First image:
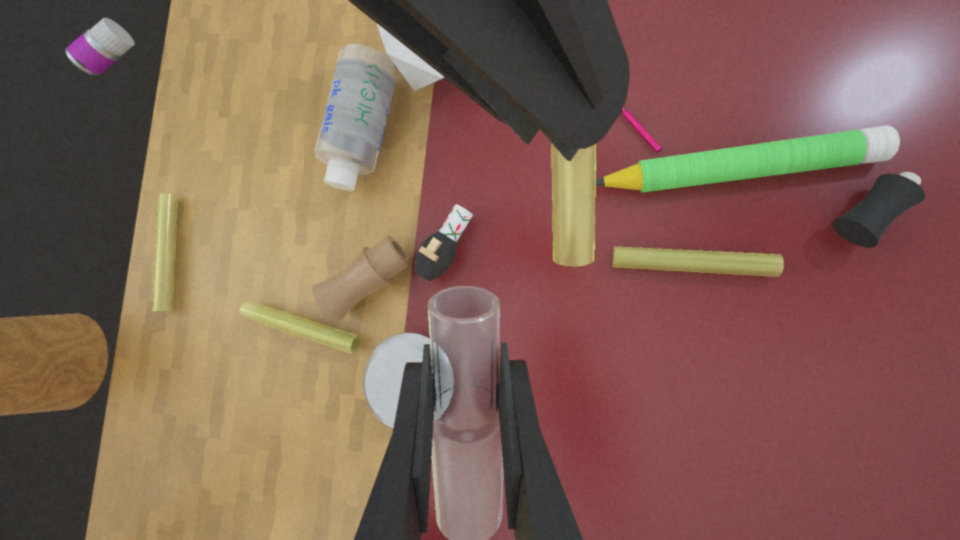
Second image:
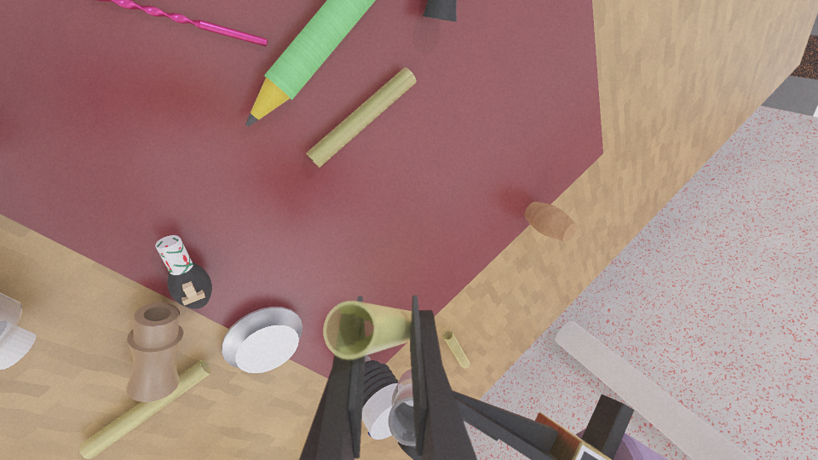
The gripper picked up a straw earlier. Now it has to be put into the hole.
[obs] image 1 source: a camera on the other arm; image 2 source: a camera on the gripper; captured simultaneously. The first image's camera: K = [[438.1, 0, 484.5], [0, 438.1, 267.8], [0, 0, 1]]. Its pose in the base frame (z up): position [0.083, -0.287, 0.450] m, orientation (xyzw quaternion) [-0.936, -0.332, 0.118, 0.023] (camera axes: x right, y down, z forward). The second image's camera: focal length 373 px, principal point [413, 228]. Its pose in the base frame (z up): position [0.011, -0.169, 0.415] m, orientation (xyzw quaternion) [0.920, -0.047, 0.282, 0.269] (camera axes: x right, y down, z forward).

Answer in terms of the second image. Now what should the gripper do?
Swing the straw's rear end 7 degrees right, pivoting on its tip. Shift the straw 33.6 mm down in the image. Then slide it straight in.
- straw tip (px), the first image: [573, 259]
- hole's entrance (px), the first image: [463, 302]
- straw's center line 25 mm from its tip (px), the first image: [573, 162]
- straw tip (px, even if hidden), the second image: [412, 325]
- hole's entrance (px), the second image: [410, 421]
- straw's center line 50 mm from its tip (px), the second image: [381, 327]
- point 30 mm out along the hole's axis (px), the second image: [406, 447]
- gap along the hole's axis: 2.2 mm
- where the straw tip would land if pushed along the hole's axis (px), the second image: [412, 325]
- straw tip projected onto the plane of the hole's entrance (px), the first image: [572, 266]
